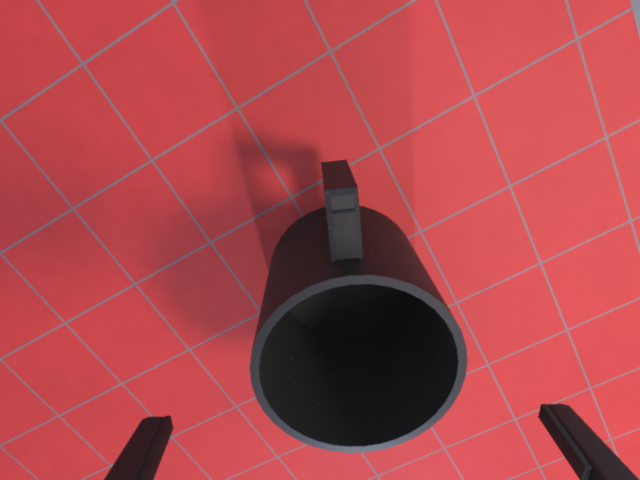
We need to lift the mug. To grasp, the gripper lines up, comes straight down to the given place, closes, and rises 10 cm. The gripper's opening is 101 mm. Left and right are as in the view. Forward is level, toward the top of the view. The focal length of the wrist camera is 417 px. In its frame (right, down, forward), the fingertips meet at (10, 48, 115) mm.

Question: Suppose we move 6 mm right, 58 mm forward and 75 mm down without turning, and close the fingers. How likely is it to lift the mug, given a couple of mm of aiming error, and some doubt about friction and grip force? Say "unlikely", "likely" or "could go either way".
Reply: unlikely

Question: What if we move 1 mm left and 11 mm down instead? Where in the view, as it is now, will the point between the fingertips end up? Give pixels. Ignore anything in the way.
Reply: (349, 387)

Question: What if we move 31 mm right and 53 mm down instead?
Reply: (421, 312)

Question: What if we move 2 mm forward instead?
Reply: (356, 411)

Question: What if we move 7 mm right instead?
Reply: (381, 415)

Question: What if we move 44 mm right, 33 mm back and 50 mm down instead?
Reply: (445, 384)

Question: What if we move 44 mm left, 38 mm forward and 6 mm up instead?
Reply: (172, 310)

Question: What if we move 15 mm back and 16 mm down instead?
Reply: (349, 412)

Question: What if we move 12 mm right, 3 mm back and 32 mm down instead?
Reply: (382, 353)
